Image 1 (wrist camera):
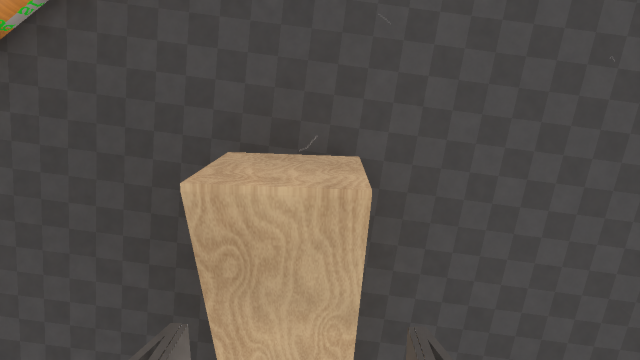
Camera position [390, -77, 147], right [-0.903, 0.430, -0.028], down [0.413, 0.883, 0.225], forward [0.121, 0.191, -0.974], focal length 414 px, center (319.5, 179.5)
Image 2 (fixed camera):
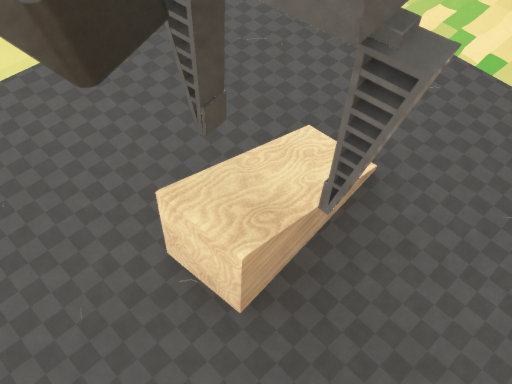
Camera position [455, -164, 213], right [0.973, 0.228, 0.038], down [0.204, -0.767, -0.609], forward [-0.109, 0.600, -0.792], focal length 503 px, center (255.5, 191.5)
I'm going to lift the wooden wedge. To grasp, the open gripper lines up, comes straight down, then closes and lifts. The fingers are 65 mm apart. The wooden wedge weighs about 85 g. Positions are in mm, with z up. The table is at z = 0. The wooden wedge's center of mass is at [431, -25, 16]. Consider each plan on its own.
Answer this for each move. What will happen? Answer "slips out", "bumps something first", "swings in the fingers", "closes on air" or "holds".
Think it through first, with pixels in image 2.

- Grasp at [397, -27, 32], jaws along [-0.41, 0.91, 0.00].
Open fingertips: [180, 128] and [195, 237]
Their height above the table: 32 mm
Way in: a finger hits the wooden wedge at [187, 217].
Answer: bumps something first

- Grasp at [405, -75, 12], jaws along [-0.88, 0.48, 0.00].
Open fingertips: [126, 250] and [228, 344]
Their height above the table: 12 mm
Way in: clear.
Between the pads: nothing. They close 8 mm to the side of it.
Answer: closes on air

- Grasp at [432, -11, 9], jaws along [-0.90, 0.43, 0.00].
Open fingertips: [217, 166] and [318, 232]
Their height above the table: 9 mm
Way in: clear.
The fingers overlap it by 22 mm from their tips.
Width at the pads: 47 mm
Once gripped, the pads press on it head-on.
Weight: about 85 g
Center of mass: [259, 209], 12 mm horizontally from the middle of where it's gripped
The pads can hold that.
Answer: holds

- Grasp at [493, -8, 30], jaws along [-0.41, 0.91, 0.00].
Open fingertips: [374, 141] and [423, 250]
Their height above the table: 30 mm
Way in: clear.
Between the pads: nothing. They close 19 mm short of it.
Answer: closes on air

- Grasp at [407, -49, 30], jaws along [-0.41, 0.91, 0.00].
Open fingertips: [187, 168] and [204, 292]
Their height above the table: 30 mm
Way in: clear.
The fingers overlap it by 19 mm from their tips.
They meet a corner or a slope.
That's too steep for friction to hold.
Answer: slips out

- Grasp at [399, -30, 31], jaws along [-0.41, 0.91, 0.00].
Open fingertips: [182, 135] and [197, 246]
Their height above the table: 31 mm
Way in: a finger hits the wooden wedge at [196, 224].
Answer: bumps something first
